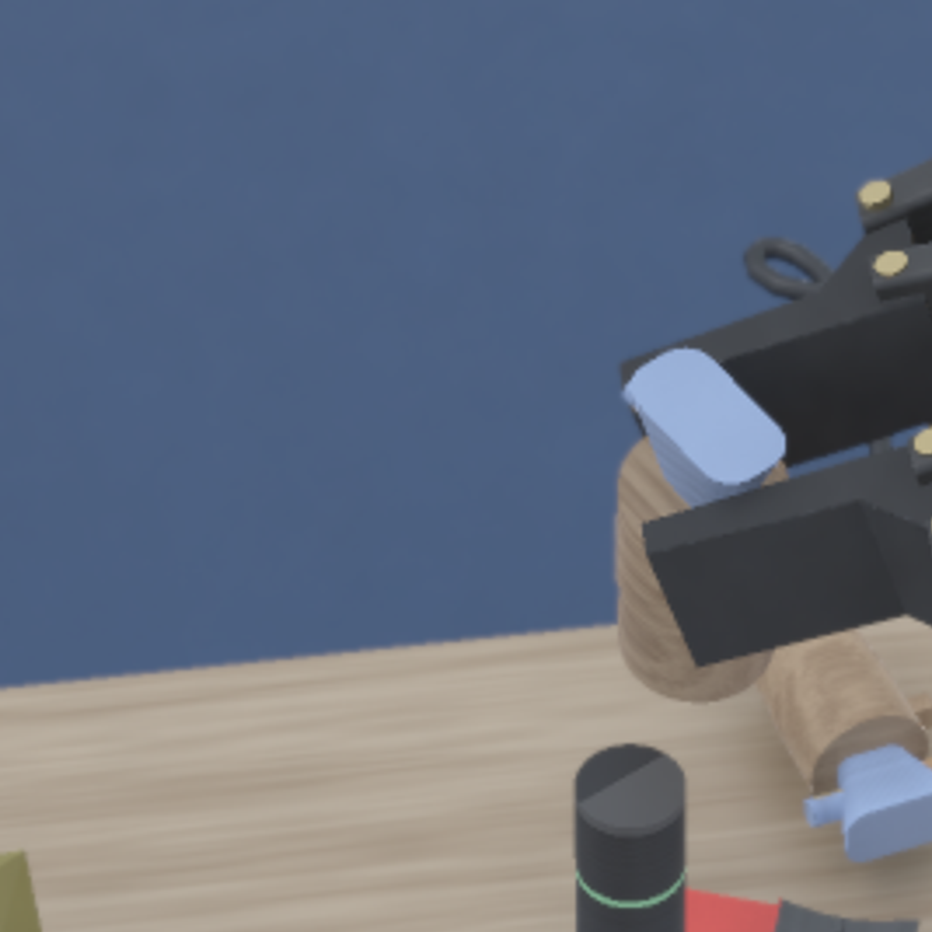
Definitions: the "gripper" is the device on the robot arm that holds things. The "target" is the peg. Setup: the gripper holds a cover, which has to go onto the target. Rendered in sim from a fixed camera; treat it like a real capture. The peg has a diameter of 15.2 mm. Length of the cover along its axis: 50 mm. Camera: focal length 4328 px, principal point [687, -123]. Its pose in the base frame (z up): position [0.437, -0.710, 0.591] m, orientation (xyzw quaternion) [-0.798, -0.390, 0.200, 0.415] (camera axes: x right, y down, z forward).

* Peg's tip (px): [630, 785]
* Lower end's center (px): [696, 637]
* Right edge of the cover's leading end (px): [775, 638]
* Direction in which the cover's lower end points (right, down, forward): [-0.03, 0.71, 0.71]
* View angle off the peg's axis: 43 deg
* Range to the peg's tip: 59.8 cm
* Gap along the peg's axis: 2.9 mm
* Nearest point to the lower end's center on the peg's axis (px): [630, 770]
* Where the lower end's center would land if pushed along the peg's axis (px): [696, 652]
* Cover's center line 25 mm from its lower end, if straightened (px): [697, 506]

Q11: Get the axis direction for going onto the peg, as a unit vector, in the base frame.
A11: [0.00, 0.00, -1.00]

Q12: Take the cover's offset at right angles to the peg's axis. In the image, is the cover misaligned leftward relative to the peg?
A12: No

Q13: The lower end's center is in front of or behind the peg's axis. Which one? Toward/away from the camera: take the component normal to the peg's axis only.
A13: Behind

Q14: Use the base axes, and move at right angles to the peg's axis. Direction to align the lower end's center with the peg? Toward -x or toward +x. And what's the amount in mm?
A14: 14.1 mm +x

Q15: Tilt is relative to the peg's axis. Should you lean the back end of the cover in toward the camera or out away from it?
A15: away

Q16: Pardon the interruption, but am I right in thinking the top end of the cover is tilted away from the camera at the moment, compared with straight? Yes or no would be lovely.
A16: No
